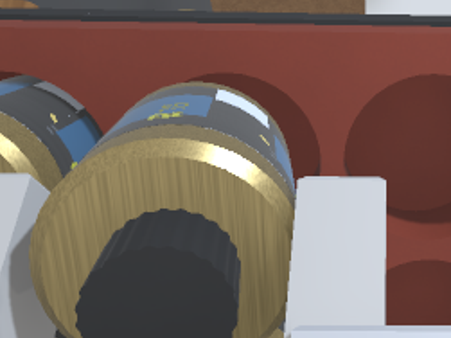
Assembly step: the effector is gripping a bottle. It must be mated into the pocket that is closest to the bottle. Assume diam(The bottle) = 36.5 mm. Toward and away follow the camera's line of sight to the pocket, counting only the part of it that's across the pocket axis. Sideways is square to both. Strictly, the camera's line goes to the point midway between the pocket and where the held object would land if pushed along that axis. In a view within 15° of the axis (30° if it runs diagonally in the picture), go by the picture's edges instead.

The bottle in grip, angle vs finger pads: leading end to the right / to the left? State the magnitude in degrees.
12° left
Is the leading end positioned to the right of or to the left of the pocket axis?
Left
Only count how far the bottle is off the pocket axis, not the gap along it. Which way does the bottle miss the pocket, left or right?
left
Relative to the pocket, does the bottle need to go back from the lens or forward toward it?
Back from the lens, 0.8 mm.
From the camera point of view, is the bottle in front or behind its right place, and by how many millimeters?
In front, 0.8 mm
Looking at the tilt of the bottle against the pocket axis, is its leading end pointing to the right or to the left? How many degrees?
6° left
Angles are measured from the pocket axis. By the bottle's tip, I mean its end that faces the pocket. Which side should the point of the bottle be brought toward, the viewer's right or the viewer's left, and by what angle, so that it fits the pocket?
The viewer's right, 6°
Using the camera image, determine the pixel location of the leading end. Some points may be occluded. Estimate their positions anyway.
(202, 165)
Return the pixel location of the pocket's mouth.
(230, 162)
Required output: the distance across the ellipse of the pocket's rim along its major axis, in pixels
185
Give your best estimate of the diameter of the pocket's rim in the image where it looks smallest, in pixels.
170
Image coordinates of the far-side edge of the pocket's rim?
(186, 233)
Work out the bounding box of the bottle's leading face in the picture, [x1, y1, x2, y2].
[120, 90, 279, 235]
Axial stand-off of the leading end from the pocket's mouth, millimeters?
13.2 mm
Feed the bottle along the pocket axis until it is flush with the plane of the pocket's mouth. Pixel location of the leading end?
(214, 149)
